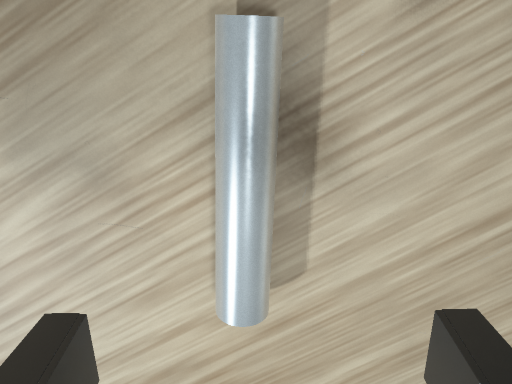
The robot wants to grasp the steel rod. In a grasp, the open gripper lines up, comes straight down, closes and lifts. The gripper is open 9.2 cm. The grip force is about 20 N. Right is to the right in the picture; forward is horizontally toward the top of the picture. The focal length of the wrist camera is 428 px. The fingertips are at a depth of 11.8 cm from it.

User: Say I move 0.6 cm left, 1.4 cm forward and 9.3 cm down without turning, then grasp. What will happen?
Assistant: It's held firmly, and lifts cleanly.

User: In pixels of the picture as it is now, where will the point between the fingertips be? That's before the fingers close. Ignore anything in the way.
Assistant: (247, 182)
